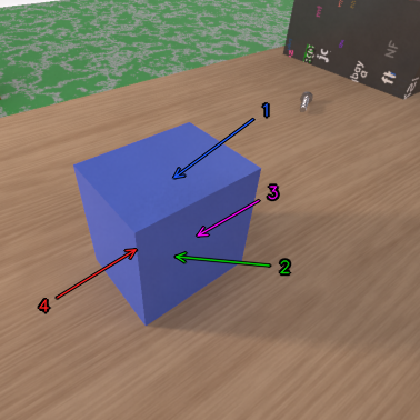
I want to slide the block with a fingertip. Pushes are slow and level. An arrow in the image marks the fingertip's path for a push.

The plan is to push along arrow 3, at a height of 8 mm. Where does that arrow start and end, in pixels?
From (258, 200) to (198, 235)

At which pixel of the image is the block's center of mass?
(168, 219)

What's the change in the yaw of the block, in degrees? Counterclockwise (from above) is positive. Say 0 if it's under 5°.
0
